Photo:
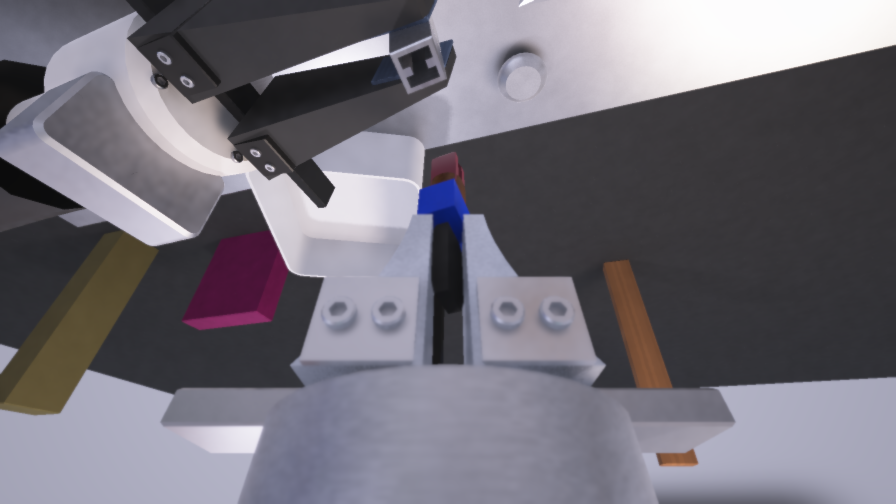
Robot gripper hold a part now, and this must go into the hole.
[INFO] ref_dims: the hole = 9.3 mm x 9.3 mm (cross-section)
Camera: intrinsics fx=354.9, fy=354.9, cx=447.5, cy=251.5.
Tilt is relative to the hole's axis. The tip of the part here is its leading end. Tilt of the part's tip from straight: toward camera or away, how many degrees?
Away, 6°
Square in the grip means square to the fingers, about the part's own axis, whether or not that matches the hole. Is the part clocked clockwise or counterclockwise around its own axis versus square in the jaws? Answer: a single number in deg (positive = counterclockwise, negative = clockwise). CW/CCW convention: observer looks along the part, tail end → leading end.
+21
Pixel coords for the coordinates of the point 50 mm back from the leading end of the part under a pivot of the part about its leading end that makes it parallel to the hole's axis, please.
(469, 286)
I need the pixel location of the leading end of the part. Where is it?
(448, 160)
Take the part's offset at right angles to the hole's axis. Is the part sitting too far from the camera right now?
Yes
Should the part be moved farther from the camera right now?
No
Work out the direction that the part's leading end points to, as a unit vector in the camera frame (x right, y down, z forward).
[0.00, -0.73, 0.68]
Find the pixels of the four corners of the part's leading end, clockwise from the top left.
(438, 157), (452, 152), (457, 164), (443, 169)
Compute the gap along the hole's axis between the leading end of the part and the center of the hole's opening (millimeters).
7.5 mm
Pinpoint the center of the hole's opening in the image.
(419, 67)
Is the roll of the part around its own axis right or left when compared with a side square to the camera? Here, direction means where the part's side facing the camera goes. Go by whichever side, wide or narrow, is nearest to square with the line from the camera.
left
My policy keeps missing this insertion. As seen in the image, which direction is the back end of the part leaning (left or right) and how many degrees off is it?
Left, 6 degrees
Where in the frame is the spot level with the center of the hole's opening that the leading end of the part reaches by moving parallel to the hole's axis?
(445, 147)
